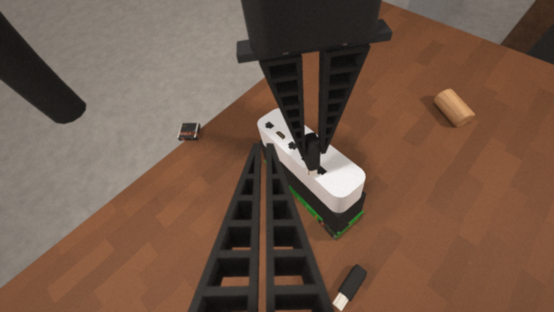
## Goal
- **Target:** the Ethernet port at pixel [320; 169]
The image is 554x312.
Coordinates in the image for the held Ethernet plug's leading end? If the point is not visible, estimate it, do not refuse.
(312, 172)
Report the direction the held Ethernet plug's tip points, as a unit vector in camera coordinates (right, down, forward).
[0.11, 0.61, 0.79]
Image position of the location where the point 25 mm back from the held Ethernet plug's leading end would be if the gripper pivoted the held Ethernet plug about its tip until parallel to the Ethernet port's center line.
(310, 158)
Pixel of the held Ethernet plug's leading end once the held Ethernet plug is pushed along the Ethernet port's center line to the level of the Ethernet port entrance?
(312, 173)
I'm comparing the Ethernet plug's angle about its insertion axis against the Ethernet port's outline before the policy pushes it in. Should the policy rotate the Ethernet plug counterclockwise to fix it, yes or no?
Yes.
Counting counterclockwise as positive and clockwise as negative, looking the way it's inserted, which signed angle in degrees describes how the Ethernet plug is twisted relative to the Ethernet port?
-21.3°
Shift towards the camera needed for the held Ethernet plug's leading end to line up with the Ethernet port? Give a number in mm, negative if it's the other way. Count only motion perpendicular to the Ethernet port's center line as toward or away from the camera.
-3.9
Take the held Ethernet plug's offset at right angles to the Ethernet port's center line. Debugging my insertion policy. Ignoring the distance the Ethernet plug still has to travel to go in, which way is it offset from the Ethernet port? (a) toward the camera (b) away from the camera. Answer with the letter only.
a
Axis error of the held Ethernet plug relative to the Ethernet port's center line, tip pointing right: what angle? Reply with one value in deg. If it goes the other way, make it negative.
-2.2
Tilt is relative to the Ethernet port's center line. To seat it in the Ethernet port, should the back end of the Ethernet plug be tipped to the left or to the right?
left
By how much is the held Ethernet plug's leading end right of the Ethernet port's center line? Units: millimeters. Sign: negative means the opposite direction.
-9.5
